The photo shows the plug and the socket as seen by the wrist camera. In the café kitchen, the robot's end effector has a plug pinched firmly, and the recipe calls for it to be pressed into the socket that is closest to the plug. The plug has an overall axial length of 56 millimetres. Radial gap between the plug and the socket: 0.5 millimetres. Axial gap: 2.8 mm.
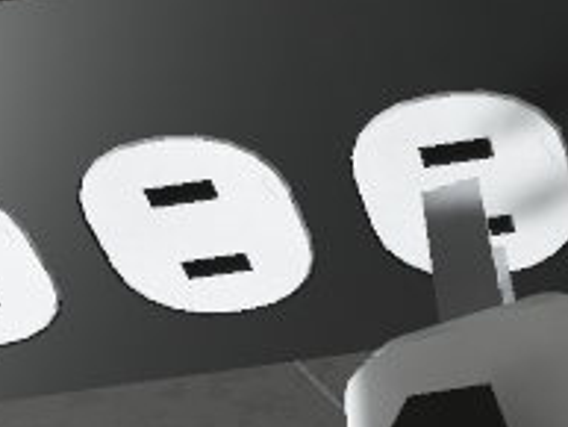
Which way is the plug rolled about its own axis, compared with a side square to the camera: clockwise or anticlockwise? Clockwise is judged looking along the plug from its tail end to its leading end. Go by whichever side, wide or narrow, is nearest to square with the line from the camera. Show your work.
Across its leading end, its midline runs from (437, 229) to (491, 212)
Square to the camera, that would run from (436, 226) to (491, 214)
So it's rolled about 7° anticlockwise
So: Anticlockwise
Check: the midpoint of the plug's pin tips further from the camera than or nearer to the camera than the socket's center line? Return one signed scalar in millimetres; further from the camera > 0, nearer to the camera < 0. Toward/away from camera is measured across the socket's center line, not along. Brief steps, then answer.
Leading end at (464, 220), socket at (468, 191)
Gap along the axis ≈ 2.8 mm
Pushed straight in, it lands at (464, 200)
Its miss has a component of 8.9 px further from the camera
Scale that way ≈ 6.06 px/mm
Offset = 8.9 / 6.06 = 1.5 mm
So: 1.5
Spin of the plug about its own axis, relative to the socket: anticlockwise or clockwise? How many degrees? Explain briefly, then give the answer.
Across its leading end, its midline runs from (437, 229) to (491, 212)
Matched to the socket, that would run from (436, 228) to (491, 213)
So it's rolled about 2° anticlockwise
So: Anticlockwise, 2 degrees
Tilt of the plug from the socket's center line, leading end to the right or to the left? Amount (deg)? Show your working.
Leading end at (464, 220)
10 mm back along its center line: (478, 301)
If it were straight, that would be at (463, 301)
The difference has a component of 15.7 px to the right
At about 9.62 px/mm, that's 15.7 / 9.62 = 1.6 mm
Its tail end leans asin(1.6 / 10) = 9° that way, so its leading end points to the left
So: Left, 9 degrees
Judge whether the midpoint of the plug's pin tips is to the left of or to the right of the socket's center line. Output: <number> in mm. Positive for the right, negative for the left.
-0.4
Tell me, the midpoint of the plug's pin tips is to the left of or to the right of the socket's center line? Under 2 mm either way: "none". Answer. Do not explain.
none
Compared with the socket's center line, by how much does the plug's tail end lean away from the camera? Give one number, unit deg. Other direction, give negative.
2
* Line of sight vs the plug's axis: 53 degrees
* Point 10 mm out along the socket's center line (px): (467, 268)
